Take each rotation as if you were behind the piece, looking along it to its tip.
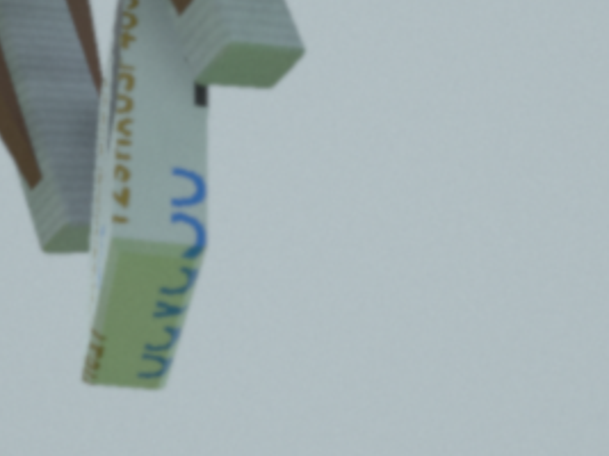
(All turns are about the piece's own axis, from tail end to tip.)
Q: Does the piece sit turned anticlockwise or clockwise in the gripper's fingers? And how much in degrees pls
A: 21 degrees clockwise
